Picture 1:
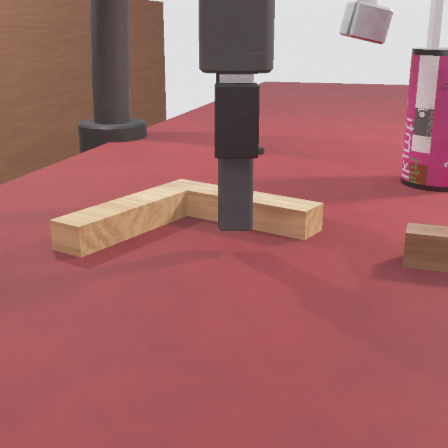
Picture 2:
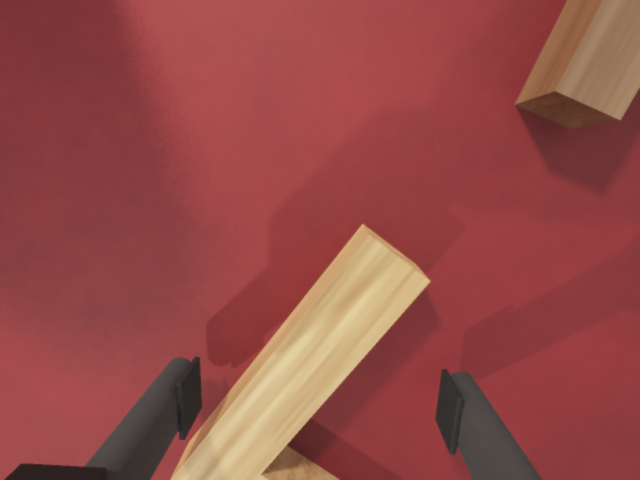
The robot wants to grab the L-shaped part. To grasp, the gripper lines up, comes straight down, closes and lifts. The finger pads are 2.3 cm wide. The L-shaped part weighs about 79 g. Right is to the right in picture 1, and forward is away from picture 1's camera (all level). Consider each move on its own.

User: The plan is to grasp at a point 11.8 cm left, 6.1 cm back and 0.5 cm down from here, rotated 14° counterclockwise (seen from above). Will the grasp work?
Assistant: No

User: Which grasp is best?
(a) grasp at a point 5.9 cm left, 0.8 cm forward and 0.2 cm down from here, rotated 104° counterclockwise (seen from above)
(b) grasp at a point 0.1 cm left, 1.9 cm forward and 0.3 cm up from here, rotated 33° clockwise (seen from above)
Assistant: (b)

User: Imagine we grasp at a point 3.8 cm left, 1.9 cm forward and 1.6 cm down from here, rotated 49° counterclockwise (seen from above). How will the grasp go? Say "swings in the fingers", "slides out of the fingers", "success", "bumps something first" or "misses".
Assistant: bumps something first

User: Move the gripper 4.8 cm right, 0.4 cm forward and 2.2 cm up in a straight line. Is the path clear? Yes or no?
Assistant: Yes

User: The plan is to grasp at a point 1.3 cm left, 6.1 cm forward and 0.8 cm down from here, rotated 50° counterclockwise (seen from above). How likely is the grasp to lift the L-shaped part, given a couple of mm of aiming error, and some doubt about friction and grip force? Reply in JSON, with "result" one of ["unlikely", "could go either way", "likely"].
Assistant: {"result": "unlikely"}

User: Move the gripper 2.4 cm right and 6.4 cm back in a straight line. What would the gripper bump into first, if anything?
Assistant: The L-shaped part

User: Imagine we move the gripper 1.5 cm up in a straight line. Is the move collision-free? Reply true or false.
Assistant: true

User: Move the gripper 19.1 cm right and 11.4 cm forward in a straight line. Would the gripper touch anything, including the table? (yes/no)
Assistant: yes

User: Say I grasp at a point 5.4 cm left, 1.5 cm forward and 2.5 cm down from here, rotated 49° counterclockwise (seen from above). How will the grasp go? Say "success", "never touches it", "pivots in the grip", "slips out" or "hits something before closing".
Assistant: hits something before closing
